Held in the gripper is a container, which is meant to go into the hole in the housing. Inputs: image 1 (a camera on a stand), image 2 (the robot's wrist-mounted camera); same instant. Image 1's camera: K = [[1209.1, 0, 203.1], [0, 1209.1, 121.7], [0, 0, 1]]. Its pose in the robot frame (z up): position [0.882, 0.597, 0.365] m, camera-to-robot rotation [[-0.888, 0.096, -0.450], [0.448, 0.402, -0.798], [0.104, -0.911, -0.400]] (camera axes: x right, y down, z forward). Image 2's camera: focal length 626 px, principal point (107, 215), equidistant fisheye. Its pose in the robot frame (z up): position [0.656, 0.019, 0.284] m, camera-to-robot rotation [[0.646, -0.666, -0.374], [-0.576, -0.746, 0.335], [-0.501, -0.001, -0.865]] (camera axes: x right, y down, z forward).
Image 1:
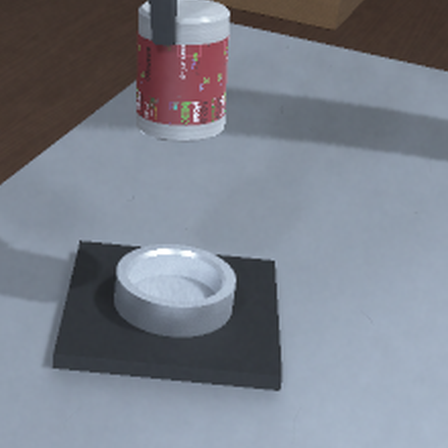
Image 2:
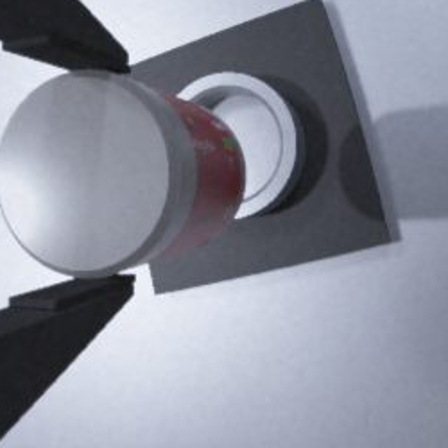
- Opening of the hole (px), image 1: (176, 274)
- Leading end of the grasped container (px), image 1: (180, 128)
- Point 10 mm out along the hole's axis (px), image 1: (178, 258)
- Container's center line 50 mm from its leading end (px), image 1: (183, 37)
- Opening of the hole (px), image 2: (224, 145)
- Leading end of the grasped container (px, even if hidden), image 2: (175, 176)
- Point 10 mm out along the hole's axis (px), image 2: (216, 142)
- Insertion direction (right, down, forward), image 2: [0.50, 0.00, 0.87]
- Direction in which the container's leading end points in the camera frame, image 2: [0.43, -0.05, 0.90]
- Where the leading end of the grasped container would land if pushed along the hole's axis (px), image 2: (248, 186)
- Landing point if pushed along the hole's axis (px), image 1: (166, 254)
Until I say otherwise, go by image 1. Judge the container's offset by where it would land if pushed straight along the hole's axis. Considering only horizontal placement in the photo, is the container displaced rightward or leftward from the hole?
It's displaced leftward.
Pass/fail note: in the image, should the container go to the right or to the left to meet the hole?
To the right
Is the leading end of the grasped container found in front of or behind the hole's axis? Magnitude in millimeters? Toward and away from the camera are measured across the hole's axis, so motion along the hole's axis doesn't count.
Behind, 20.1 mm
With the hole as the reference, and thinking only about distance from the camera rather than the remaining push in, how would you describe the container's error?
Further from the camera than the target
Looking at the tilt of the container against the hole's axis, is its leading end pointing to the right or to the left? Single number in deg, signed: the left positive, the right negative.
-4
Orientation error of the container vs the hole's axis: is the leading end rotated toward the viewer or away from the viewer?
Toward
